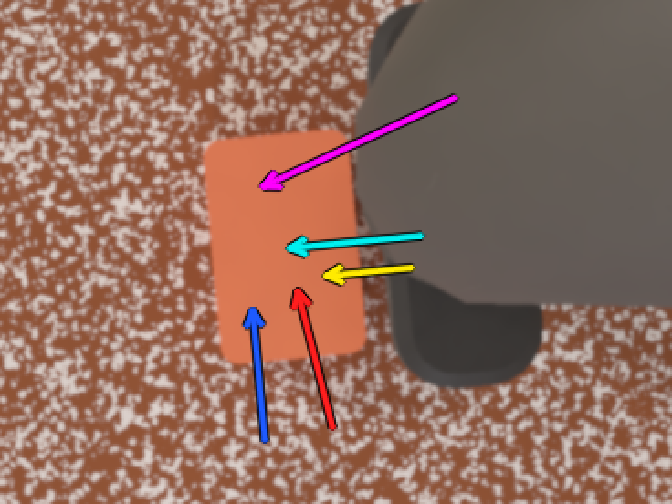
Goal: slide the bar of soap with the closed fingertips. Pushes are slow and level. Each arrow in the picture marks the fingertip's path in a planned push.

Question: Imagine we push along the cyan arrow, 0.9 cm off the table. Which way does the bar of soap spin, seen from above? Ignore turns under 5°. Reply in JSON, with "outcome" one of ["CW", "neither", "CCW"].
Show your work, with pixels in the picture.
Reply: The push goes from [420, 235] to [290, 248].
In the picture, it goes mostly left.
The center of mass is at [286, 248].
The push's line passes through the center of mass.
Pushing left, through the center of mass, slides it with almost no turn.
Answer: {"outcome": "neither"}
